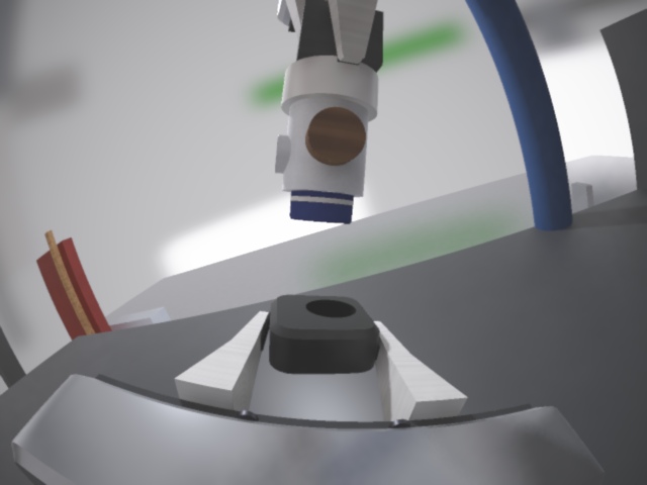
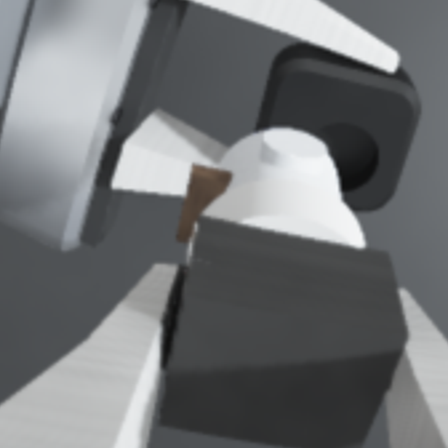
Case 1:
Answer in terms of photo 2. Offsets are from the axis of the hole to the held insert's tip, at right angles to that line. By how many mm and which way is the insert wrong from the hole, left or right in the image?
15.1 mm left
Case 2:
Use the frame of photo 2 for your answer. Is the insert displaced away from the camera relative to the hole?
No
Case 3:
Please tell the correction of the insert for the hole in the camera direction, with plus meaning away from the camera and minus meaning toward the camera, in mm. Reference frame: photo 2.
+14.7 mm
